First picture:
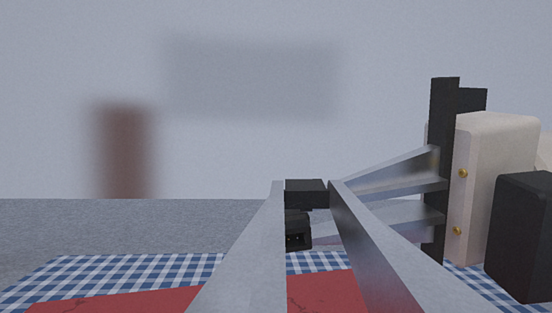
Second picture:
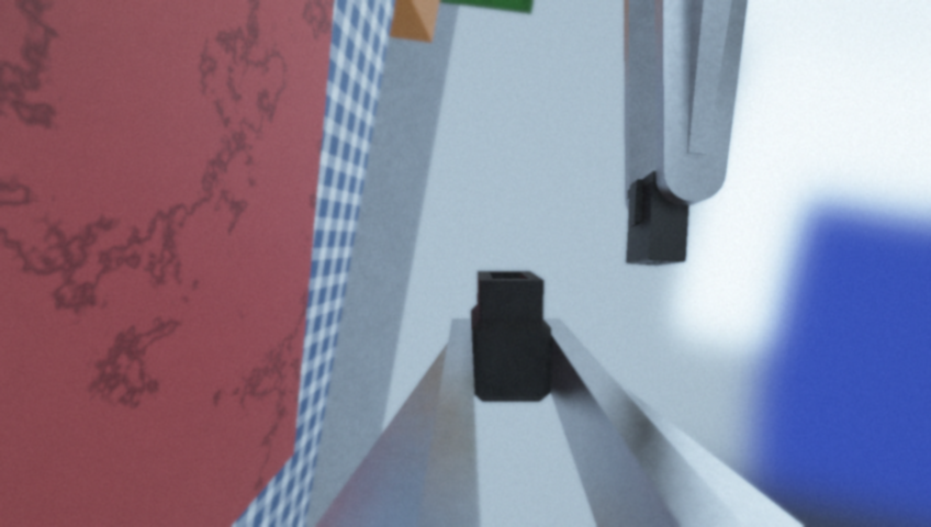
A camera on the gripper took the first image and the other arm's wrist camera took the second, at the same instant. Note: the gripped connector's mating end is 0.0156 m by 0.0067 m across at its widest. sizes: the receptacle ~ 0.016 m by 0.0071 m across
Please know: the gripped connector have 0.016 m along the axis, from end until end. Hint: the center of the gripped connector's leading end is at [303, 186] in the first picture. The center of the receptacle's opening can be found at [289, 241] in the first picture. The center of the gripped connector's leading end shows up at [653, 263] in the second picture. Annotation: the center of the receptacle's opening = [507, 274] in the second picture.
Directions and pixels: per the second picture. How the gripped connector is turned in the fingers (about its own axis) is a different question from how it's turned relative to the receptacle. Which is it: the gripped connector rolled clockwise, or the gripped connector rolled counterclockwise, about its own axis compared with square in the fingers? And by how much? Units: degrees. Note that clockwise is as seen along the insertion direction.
0°
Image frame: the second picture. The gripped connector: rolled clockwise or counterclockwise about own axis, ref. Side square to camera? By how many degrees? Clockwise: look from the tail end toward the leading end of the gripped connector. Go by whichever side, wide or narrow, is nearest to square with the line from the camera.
17° counterclockwise
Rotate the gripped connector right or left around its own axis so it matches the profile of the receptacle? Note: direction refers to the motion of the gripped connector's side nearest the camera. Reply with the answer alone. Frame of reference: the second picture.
right
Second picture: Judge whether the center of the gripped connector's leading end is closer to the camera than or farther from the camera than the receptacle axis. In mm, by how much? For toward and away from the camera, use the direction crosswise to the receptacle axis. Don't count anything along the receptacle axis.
1.2 mm closer
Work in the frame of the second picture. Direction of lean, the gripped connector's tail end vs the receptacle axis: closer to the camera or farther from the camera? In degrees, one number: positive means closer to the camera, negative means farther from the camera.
-8
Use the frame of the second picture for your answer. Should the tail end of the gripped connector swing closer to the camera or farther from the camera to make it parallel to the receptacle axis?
closer
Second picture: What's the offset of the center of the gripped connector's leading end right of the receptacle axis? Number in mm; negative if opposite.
+29.0
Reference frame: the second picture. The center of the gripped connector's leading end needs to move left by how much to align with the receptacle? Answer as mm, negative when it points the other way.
+29.0
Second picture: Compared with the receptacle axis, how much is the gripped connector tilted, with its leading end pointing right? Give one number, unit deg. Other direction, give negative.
-3
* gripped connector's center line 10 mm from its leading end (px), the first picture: [305, 194]
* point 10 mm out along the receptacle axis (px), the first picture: [292, 254]
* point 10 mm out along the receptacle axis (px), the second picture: [507, 228]
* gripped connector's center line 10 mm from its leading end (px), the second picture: [656, 212]
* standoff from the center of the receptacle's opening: 3.1 mm
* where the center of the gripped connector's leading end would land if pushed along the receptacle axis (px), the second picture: [652, 278]
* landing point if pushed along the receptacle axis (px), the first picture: [301, 183]
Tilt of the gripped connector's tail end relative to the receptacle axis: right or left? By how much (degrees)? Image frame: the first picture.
5° left
